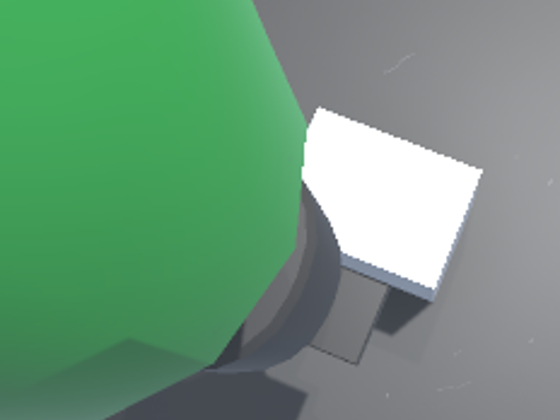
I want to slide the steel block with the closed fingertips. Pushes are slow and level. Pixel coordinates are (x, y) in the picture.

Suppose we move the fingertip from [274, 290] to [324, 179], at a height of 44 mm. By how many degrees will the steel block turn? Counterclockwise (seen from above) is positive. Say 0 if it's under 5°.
-38
